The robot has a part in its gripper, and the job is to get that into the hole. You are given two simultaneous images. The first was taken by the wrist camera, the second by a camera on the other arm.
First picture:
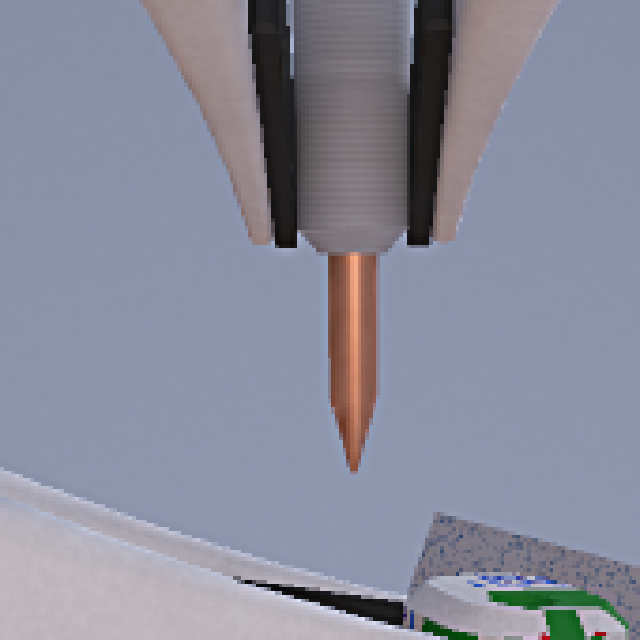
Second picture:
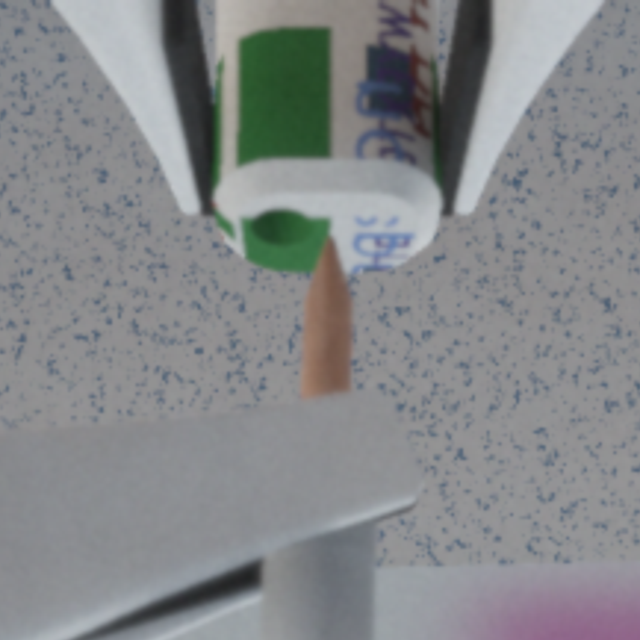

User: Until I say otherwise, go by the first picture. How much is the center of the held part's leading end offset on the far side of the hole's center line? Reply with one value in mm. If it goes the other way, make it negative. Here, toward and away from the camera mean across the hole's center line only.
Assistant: -1.3
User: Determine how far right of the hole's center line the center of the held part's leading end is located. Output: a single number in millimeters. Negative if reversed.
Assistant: -16.7
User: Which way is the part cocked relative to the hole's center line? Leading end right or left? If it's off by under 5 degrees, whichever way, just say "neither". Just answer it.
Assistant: neither
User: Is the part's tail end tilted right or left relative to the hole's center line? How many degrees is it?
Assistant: Left, 2.1 degrees
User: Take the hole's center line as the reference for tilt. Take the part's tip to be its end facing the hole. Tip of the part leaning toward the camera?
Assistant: No
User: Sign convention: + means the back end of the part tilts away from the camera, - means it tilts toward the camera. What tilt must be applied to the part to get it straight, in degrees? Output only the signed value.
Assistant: +2.8
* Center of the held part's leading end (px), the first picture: (353, 471)
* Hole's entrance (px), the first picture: (522, 600)
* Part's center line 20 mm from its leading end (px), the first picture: (352, 236)
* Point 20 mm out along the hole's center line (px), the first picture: (539, 380)
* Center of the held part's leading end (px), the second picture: (331, 238)
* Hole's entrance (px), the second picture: (282, 227)
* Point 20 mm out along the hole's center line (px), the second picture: (281, 401)
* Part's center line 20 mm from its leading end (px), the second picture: (324, 436)
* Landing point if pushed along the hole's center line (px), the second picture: (330, 126)
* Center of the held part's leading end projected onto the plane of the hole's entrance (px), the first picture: (349, 595)
